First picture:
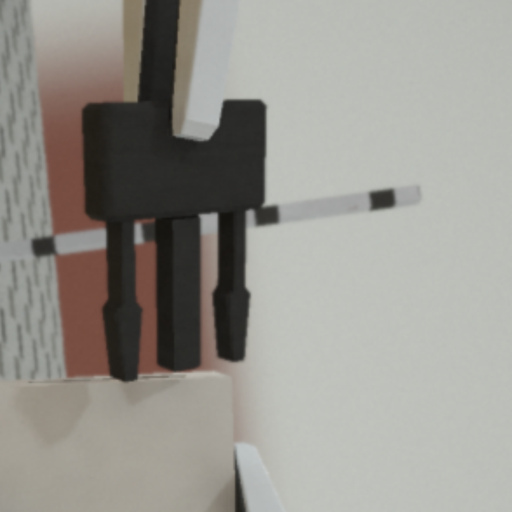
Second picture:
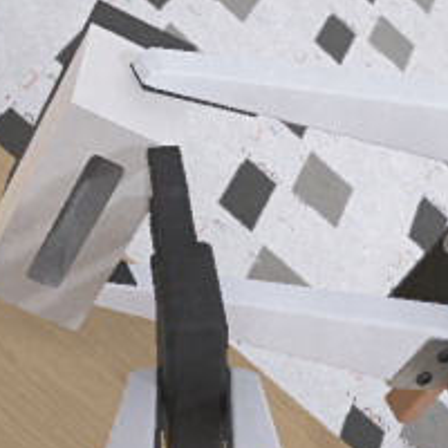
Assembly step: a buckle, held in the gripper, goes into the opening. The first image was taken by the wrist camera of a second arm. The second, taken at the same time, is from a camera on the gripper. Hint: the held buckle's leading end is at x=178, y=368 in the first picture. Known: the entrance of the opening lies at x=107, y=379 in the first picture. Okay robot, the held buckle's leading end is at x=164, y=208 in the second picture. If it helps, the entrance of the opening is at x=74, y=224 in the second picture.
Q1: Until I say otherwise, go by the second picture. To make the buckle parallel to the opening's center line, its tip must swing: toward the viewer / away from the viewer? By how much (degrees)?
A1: 3° away
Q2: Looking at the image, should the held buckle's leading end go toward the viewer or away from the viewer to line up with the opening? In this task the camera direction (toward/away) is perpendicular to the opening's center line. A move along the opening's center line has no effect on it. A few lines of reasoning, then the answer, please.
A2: The second picture: tip at x=164, y=208, opening at x=74, y=224
The first picture: tip at x=178, y=368, opening at x=107, y=379
Let g be the gap along the axis, d the offset away from the second picture's camera, and s the offset to the right in the second picture
s ≈ 13.5 mm
In the second picture it looks -5.6 mm out along the axis: 0.59 g + 0.81 d - 0.04 s = -5.6
In the first picture it looks 1.3 mm out along the axis: 1.0 g - 0.02 d - 0.06 s = 1.3
Solving: g = 2.0 mm, d = -7.7 mm
So: Away
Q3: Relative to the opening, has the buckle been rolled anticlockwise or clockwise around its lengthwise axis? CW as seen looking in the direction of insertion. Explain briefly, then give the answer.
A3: Across its tip, its midline runs from x=148, y=209 to x=180, y=206
Matched to the opening, that would run from x=150, y=203 to x=178, y=212
So it's rolled about 27° anticlockwise
So: Anticlockwise
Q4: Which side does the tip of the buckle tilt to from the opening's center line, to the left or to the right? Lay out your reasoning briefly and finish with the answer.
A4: Tip at x=164, y=208
30 mm back along its center line: x=187, y=344
If it were straight, that would be at x=148, y=331
The difference has a component of 41.5 px to the right
At about 7.23 px/mm, that's 41.5 / 7.23 = 5.7 mm
Its back end leans asin(5.7 / 30) = 11° that way, so its tip points to the left
So: Left
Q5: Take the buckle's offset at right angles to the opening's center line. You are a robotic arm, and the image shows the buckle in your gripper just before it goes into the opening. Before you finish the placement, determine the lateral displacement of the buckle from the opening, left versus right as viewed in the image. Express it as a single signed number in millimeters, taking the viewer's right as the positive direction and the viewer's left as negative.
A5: +13.5 mm
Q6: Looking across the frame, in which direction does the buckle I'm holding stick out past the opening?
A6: To the right.
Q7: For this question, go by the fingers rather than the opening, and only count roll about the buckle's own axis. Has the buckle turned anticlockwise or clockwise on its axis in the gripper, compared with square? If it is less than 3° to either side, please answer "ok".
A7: ok
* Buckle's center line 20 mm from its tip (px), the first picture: x=178, y=244
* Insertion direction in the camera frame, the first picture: [0.04, 0.99, 0.10]
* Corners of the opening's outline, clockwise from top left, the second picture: x=92, y=152, x=127, y=168, x=56, y=290, x=24, y=276
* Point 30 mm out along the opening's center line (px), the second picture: x=46, y=346
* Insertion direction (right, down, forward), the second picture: [0.06, -0.64, 0.77]
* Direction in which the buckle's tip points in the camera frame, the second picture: [-0.12, -0.70, 0.71]
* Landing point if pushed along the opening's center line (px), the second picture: x=165, y=201
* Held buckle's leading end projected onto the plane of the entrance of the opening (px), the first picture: x=179, y=379
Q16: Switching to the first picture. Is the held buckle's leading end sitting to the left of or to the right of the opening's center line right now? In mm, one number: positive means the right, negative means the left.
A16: 12.1
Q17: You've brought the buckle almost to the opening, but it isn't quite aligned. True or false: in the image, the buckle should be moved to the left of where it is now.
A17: True
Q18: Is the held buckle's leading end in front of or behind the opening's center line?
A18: In front
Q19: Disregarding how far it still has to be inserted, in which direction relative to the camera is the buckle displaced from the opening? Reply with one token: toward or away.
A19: toward
